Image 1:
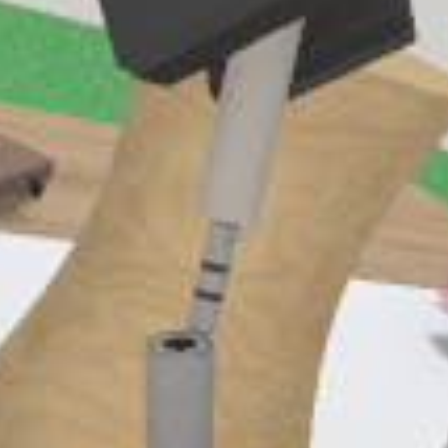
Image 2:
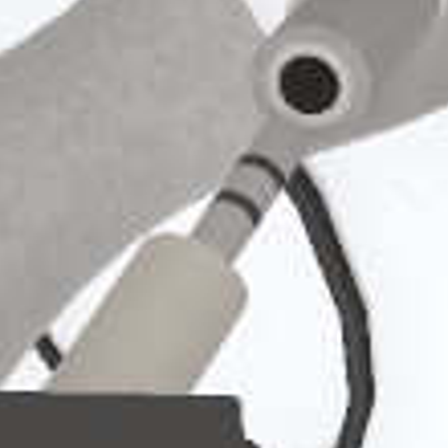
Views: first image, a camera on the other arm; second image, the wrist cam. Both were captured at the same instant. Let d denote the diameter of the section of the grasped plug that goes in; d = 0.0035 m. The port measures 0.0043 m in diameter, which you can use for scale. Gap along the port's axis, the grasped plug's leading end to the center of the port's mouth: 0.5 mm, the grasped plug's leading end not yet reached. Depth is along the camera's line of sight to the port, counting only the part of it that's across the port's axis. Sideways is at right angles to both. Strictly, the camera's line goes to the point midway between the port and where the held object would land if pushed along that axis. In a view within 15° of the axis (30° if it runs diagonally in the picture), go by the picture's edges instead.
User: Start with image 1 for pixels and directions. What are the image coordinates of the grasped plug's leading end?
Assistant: x=200, y=332
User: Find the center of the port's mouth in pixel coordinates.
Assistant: x=179, y=344
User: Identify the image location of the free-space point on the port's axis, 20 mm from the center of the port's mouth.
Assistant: x=179, y=182
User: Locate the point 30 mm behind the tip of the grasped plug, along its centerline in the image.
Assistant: x=254, y=90
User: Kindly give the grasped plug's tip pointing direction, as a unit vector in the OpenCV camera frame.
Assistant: [-0.22, 0.97, 0.06]
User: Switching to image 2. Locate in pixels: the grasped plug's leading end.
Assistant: x=288, y=132
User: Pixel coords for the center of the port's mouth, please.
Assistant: x=308, y=85
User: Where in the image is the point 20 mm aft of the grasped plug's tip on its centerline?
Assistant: x=147, y=344
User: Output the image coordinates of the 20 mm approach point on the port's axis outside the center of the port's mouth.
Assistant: x=183, y=227
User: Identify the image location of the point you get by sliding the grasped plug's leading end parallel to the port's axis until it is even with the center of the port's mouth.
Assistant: x=291, y=128
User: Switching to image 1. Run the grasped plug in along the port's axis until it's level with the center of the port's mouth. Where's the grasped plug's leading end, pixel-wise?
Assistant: x=200, y=336
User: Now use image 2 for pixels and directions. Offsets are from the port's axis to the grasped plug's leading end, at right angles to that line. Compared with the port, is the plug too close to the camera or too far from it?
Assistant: Too far
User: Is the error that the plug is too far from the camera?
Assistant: Yes
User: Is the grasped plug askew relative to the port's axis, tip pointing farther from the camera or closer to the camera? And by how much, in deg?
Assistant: Closer, 17.1°
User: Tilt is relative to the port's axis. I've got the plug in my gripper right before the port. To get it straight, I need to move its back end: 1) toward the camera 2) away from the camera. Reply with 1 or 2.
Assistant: 1
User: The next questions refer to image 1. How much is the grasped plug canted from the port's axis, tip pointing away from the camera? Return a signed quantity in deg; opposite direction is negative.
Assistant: -13.1
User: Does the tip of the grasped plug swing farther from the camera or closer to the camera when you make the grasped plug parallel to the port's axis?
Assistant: Farther
